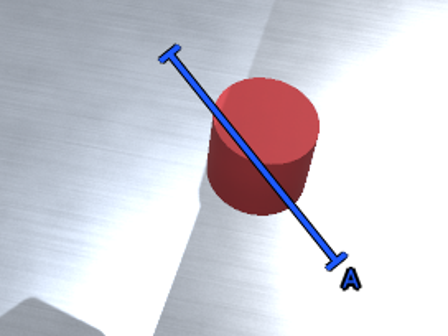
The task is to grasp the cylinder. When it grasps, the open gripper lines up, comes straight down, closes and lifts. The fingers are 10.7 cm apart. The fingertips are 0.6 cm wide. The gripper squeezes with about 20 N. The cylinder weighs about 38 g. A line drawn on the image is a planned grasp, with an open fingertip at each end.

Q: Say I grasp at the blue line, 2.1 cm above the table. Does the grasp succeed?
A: Yes
